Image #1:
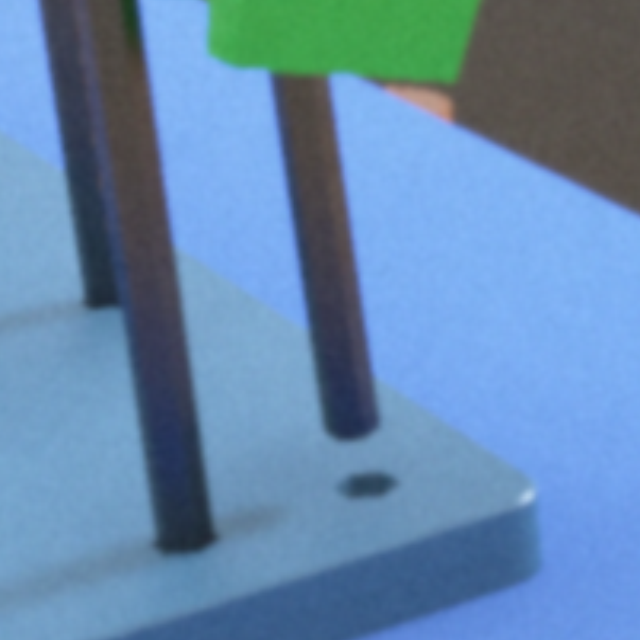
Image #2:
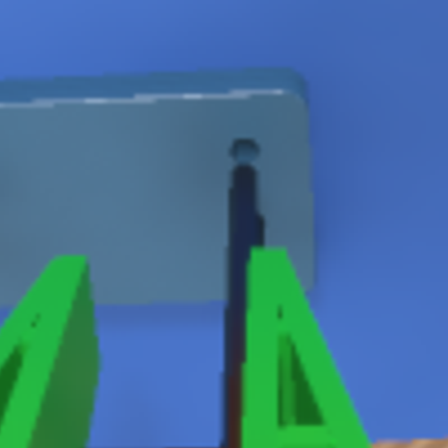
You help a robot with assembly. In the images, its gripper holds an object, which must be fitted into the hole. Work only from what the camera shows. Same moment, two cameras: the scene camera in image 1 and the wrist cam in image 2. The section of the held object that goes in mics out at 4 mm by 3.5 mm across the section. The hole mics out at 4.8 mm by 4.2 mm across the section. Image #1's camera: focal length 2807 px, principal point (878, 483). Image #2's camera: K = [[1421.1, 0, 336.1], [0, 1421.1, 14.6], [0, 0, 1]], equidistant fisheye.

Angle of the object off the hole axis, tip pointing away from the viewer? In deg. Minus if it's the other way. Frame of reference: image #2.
-2

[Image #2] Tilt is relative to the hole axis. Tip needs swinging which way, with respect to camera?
Away from the camera.

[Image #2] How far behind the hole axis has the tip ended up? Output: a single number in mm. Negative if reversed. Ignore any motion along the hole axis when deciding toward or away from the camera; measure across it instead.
0.5

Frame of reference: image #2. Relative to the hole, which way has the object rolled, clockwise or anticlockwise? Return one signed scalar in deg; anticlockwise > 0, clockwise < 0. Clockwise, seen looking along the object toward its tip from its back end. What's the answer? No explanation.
0

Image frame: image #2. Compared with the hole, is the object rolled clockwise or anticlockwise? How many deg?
0°
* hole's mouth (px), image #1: (366, 485)
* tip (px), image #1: (353, 432)
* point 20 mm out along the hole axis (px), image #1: (336, 215)
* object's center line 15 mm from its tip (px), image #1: (322, 229)
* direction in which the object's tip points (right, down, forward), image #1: [0.06, 0.90, 0.43]
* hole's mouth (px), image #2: (244, 151)
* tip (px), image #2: (244, 172)
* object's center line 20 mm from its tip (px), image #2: (241, 271)
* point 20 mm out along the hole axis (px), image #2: (244, 243)
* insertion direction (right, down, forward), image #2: [-0.05, -0.53, 0.85]
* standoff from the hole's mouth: 4.2 mm
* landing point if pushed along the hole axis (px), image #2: (244, 154)
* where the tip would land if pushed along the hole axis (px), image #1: (359, 486)
